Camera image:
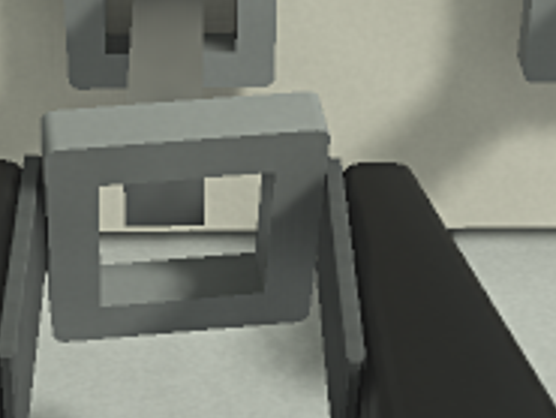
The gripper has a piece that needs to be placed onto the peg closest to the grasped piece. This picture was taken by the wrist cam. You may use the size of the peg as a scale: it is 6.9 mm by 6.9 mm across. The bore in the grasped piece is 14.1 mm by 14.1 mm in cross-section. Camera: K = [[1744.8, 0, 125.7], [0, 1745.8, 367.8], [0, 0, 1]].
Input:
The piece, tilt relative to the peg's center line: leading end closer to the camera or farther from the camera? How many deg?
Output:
13 degrees closer
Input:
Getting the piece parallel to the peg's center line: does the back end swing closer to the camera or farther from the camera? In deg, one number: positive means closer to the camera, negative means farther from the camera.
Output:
13
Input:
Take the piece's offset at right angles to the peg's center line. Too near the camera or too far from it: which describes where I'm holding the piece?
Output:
Too near the camera.
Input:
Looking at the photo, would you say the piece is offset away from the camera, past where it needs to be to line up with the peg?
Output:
No
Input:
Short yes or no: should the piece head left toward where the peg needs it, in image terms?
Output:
Yes
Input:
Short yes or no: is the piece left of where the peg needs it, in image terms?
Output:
No
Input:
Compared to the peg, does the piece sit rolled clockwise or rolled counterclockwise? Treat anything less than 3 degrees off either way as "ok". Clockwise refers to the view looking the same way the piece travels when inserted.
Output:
ok
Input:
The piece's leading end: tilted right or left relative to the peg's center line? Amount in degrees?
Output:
8 degrees left
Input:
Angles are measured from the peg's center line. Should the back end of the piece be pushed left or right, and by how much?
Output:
Left, 8°
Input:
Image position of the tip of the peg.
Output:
[164, 192]
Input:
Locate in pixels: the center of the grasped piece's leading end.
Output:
[177, 200]
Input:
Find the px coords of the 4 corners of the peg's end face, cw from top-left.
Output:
[122, 157], [203, 156], [204, 225], [125, 226]
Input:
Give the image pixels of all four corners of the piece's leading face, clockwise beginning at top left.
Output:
[38, 109], [320, 87], [298, 280], [48, 302]
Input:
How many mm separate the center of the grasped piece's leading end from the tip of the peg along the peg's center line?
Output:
4 mm
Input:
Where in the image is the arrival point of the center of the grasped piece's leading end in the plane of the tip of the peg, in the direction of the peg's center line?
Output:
[177, 175]
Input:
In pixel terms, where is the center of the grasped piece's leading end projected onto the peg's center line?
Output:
[163, 217]
